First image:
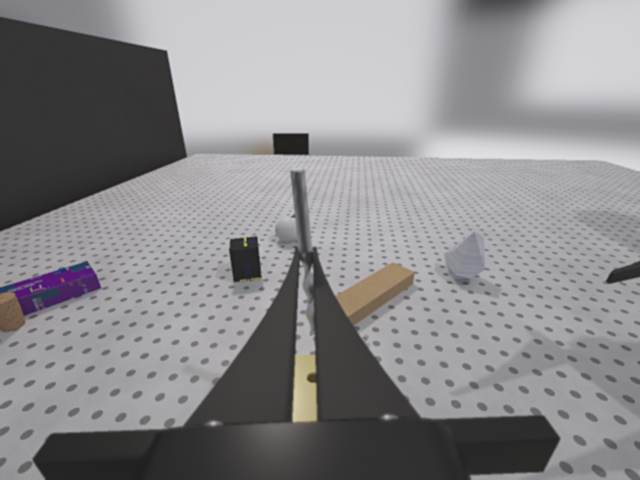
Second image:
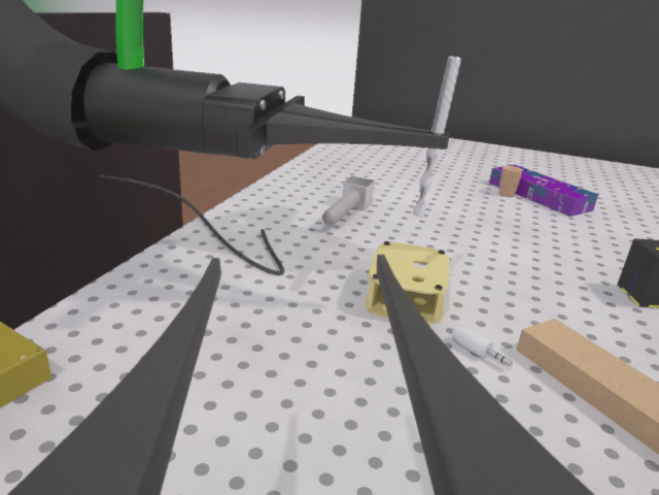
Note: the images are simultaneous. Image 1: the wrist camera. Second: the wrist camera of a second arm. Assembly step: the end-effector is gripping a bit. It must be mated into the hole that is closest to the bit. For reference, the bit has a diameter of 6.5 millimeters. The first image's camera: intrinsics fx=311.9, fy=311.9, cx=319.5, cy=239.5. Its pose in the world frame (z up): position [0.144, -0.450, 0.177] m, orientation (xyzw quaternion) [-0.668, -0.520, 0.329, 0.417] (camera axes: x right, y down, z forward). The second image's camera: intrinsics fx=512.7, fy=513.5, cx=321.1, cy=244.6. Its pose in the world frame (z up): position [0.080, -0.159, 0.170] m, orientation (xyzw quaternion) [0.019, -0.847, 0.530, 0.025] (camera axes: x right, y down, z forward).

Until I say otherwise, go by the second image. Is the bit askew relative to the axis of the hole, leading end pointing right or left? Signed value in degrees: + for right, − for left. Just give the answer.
-4
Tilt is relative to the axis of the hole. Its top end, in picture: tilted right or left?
right
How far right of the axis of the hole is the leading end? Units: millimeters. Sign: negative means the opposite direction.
-6
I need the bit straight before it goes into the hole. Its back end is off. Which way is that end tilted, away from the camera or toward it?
Away from the camera.
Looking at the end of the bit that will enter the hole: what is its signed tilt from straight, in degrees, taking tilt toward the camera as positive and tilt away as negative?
4°
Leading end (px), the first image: x=313, y=332
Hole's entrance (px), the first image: x=313, y=377
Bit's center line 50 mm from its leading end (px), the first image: x=304, y=243
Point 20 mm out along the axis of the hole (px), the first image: x=312, y=352
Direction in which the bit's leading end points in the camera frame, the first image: [0.07, 0.93, 0.37]
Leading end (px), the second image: x=417, y=215
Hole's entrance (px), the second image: x=417, y=279
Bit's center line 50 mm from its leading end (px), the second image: x=439, y=125
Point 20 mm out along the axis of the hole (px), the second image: x=423, y=248
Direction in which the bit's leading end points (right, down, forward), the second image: [-0.15, 0.91, 0.39]
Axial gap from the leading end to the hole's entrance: 40 mm
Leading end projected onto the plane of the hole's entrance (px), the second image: x=408, y=278
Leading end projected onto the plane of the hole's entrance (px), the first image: x=314, y=385
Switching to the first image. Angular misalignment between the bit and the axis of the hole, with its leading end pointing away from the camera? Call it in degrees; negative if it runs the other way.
-4
